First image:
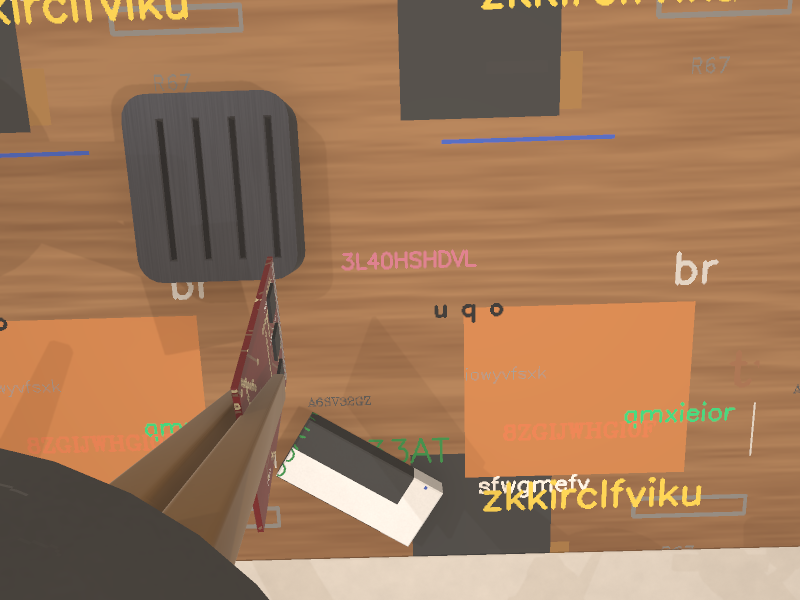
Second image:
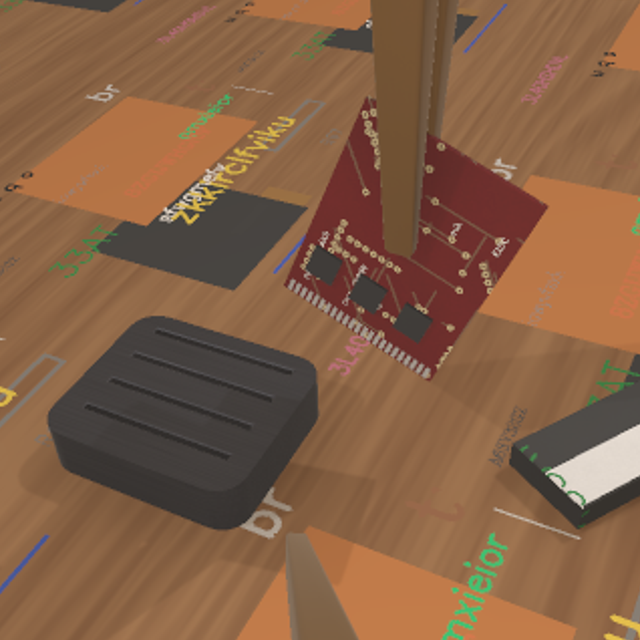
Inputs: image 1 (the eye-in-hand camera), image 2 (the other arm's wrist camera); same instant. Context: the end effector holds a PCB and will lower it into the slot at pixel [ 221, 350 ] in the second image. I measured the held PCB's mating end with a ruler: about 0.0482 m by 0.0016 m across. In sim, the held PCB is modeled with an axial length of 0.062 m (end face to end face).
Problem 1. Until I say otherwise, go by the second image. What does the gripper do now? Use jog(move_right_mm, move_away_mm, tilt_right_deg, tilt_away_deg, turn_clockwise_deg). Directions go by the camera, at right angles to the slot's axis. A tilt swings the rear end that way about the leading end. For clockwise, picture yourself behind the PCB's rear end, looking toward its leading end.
jog(-39.5, 19.3, -21, 8, -2)
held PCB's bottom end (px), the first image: x=277, y=321
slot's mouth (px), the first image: x=272, y=188
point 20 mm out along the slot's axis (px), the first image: x=257, y=186
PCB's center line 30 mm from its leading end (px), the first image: x=266, y=380
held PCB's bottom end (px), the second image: x=356, y=332
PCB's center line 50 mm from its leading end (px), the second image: x=434, y=191
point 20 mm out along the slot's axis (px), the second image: x=214, y=298
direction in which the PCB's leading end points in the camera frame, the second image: [-0.28, 0.61, 0.74]
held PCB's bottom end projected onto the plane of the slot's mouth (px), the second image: x=356, y=384
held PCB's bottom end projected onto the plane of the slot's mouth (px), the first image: x=289, y=309

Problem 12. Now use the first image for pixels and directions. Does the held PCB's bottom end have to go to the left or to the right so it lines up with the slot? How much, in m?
left, 0.005 m

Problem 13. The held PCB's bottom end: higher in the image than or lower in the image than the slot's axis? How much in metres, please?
lower, 0.044 m

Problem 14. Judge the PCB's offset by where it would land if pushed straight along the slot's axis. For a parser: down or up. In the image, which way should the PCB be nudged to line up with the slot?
up
